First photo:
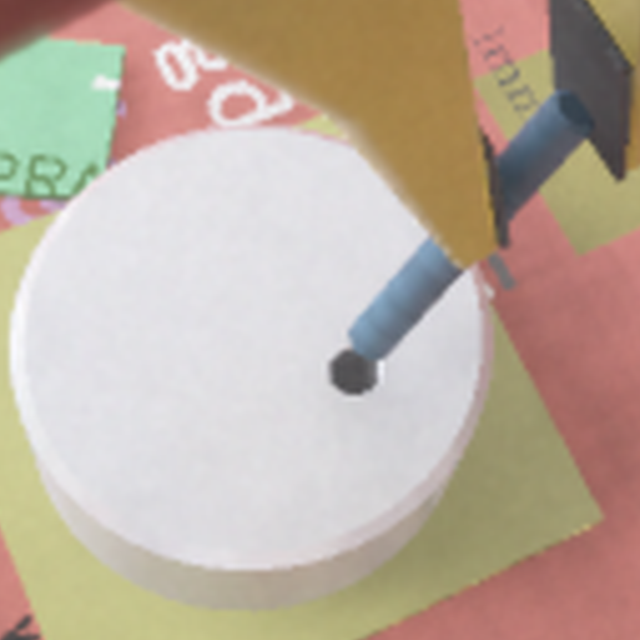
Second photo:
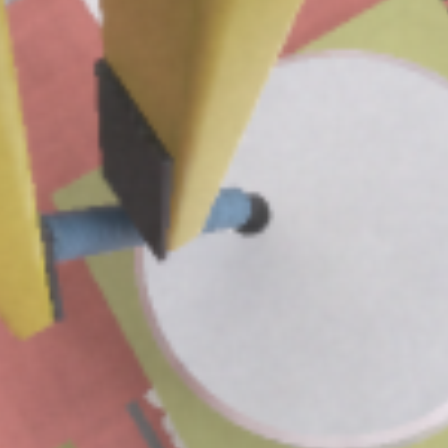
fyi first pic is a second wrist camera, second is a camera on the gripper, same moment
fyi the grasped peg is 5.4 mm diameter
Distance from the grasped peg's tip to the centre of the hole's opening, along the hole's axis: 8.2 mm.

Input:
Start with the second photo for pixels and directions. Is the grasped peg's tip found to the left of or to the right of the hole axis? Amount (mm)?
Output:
1 mm left
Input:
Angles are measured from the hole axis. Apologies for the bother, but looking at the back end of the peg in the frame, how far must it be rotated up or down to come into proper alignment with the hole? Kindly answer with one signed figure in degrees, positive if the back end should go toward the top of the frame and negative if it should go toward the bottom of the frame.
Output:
+14.4°
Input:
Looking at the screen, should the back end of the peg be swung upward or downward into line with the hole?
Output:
upward
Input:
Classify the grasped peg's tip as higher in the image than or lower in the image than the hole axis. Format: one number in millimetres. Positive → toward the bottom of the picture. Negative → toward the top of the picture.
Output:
1
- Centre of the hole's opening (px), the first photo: x=354, y=370
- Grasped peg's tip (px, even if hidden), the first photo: x=368, y=342
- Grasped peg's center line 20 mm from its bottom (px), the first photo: x=454, y=245
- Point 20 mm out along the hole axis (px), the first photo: x=369, y=310
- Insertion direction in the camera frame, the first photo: [-0.20, 0.44, 0.87]
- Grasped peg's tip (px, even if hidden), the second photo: x=234, y=207
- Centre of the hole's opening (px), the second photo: x=248, y=214
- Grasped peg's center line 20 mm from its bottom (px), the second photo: x=156, y=220
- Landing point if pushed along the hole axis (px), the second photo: x=243, y=218
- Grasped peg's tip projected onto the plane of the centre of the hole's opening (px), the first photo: x=362, y=365
